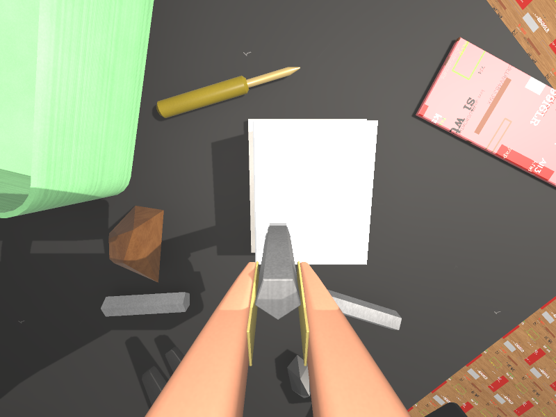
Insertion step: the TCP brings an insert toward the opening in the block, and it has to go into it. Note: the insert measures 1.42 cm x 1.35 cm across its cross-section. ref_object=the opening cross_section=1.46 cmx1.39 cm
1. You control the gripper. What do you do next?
It's lined up and straight, so guide it straight in.
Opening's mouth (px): (277,233)
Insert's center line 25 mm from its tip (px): (277,253)
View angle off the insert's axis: 18 degrees
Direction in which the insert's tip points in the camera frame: [0.00, -0.19, 0.98]
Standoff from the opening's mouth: 4.9 mm
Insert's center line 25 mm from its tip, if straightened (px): (277,253)
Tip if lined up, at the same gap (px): (277,236)
